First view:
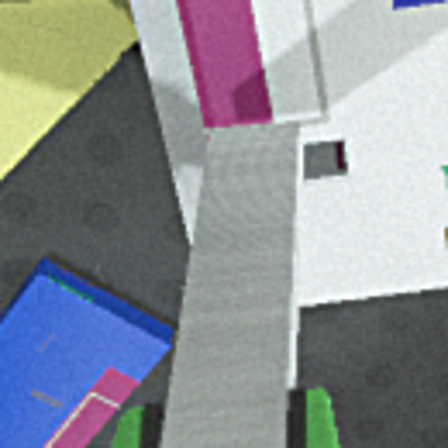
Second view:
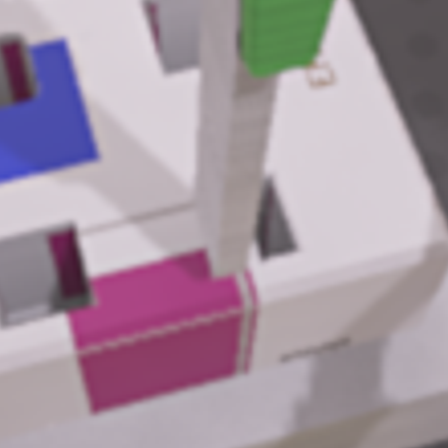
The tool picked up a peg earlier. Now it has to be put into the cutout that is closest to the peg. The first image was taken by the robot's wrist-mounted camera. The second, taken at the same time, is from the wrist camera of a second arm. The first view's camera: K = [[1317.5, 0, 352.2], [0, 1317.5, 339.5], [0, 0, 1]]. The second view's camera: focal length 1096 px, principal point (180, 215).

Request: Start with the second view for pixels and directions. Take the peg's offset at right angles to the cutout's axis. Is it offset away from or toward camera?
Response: Toward
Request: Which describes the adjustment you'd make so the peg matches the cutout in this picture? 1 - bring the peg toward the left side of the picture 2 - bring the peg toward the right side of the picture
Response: 2
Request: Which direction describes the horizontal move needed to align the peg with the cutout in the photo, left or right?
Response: Right
